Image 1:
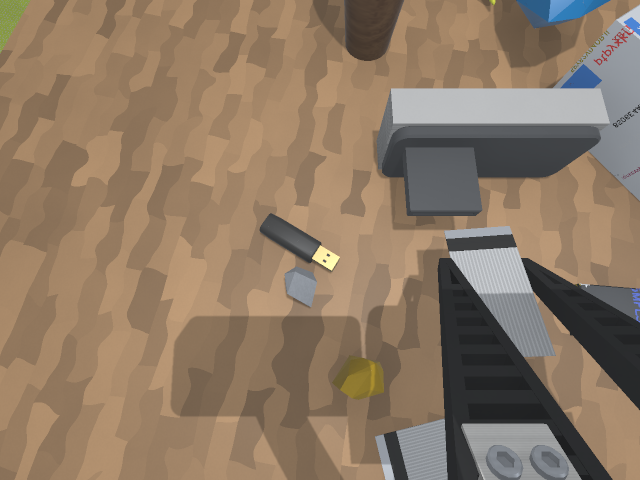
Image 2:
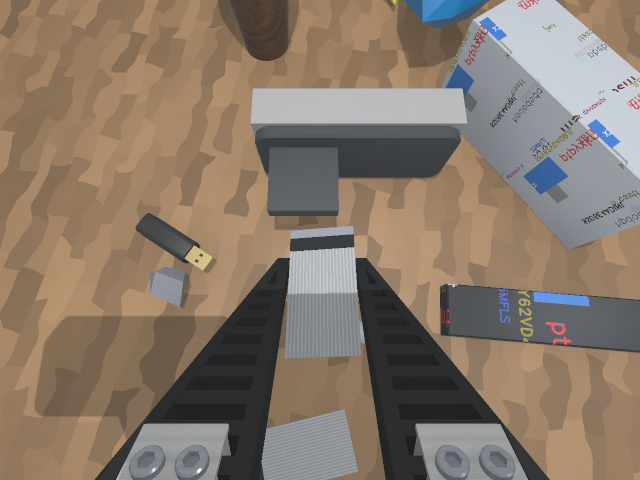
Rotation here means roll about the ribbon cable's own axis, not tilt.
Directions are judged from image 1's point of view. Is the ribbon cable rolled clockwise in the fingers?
no
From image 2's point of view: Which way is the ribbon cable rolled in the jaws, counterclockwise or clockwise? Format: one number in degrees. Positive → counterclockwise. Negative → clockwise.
7.4
